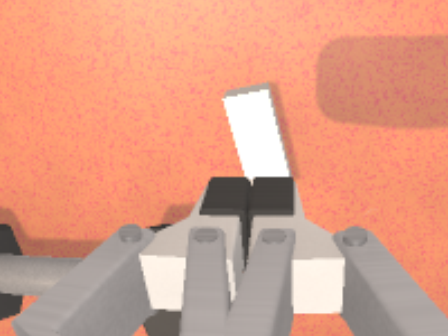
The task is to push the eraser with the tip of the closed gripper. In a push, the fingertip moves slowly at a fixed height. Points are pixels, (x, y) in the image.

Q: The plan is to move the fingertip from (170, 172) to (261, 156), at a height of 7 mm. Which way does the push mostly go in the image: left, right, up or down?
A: right

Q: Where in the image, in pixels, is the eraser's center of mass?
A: (259, 140)

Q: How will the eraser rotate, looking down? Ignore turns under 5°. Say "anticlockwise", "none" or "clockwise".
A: anticlockwise
